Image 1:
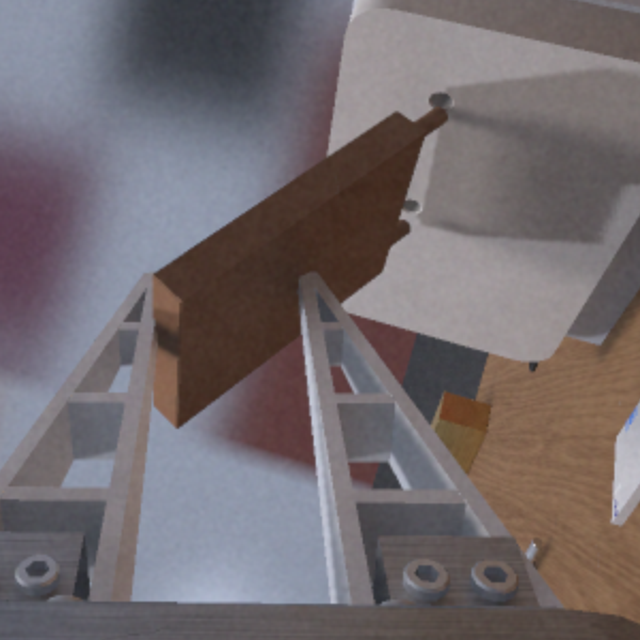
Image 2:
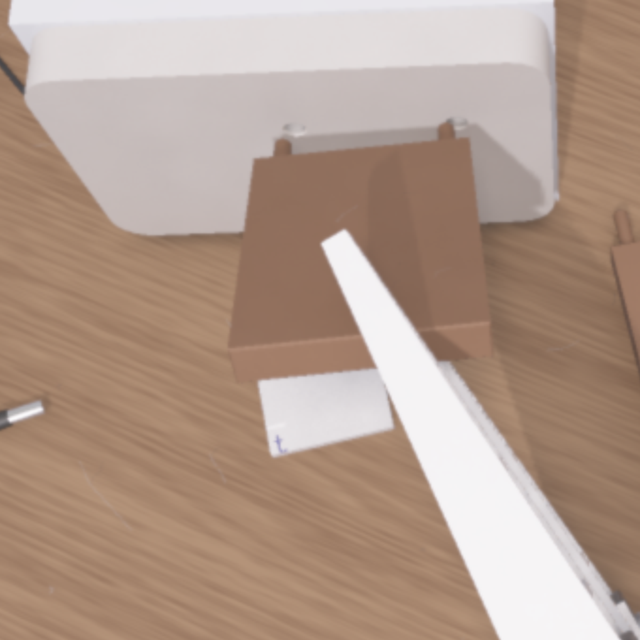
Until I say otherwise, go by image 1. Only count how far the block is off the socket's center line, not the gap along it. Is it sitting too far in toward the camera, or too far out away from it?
Too far out away from it
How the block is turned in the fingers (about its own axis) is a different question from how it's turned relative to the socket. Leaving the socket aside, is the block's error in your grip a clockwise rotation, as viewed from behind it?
Yes
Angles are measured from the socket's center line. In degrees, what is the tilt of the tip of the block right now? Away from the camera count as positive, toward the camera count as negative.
+5°
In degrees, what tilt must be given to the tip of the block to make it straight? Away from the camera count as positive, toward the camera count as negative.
-5°
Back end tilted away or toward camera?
toward
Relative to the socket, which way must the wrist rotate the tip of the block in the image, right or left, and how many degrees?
Left, 29 degrees
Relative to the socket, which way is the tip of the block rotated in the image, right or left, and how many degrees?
Right, 29 degrees
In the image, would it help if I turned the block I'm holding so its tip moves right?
No
